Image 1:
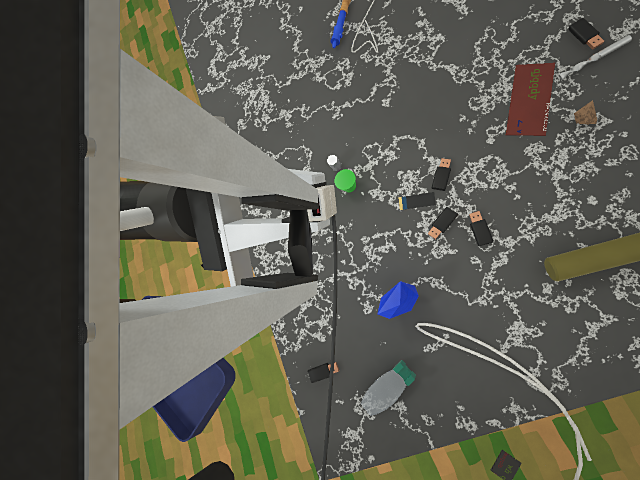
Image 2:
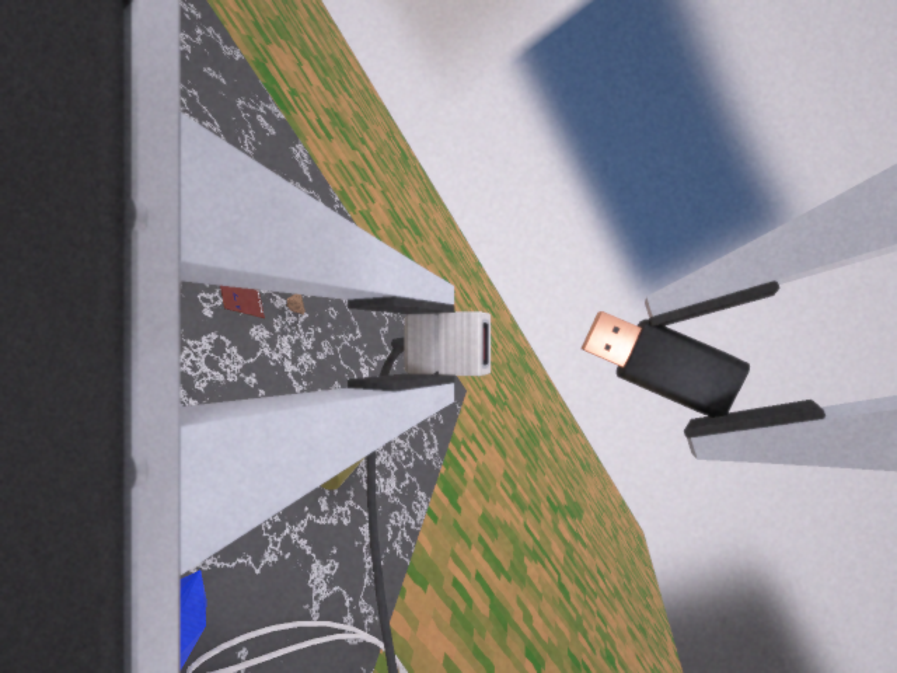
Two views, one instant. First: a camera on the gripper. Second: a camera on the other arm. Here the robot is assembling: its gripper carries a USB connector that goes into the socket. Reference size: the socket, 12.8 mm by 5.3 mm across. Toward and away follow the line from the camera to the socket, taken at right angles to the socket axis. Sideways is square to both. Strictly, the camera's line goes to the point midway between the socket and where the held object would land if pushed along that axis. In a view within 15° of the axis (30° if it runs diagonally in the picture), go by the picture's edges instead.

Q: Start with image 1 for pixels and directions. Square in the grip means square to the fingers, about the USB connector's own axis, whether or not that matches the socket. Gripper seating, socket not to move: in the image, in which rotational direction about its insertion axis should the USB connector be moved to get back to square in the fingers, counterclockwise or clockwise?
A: Clockwise
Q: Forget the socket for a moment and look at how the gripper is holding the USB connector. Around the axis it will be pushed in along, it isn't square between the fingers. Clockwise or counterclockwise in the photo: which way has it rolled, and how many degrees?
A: counterclockwise, 12 degrees
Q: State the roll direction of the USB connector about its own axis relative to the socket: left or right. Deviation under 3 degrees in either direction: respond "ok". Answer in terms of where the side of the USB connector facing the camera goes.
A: ok
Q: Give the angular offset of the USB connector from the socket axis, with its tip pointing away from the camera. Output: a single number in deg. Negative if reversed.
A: +9
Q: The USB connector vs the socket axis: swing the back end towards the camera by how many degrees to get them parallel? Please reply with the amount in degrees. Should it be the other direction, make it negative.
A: -9
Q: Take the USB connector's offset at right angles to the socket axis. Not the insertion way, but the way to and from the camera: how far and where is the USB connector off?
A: 4.5 mm too close to the camera
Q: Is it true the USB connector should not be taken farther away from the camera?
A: No
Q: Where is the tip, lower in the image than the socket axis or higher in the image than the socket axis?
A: higher
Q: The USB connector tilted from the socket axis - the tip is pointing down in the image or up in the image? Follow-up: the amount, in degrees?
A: up, 28 degrees
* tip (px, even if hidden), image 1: (301, 207)
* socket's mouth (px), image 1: (315, 205)
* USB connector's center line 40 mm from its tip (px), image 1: (300, 259)
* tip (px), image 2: (590, 330)
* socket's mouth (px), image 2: (485, 343)
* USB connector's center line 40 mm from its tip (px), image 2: (724, 388)
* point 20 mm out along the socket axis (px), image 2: (552, 343)
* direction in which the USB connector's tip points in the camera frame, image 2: [-0.91, -0.40, 0.06]
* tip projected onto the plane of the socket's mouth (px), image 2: (488, 331)
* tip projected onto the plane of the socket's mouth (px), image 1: (320, 198)
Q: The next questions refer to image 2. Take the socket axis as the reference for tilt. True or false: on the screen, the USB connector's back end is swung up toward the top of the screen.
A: False
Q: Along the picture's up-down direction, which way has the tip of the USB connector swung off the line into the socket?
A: Upward
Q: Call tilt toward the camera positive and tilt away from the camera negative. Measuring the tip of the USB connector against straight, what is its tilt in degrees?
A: +18°
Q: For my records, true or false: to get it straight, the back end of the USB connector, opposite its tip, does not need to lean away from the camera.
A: True
